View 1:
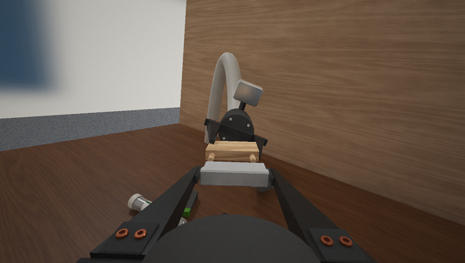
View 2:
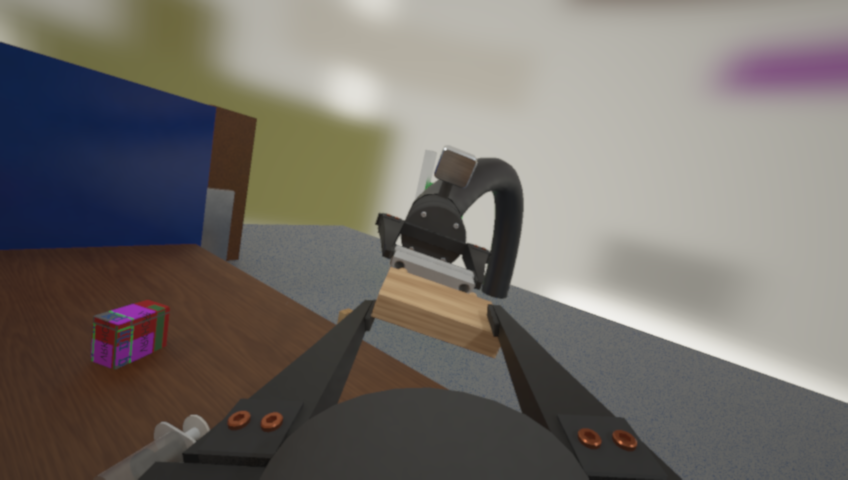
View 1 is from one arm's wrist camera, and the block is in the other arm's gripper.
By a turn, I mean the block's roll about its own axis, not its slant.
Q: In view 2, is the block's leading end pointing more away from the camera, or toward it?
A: away
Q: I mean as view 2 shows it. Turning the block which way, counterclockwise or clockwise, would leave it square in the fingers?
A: counterclockwise
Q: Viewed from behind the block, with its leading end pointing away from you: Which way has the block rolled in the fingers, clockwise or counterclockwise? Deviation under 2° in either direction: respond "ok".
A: clockwise
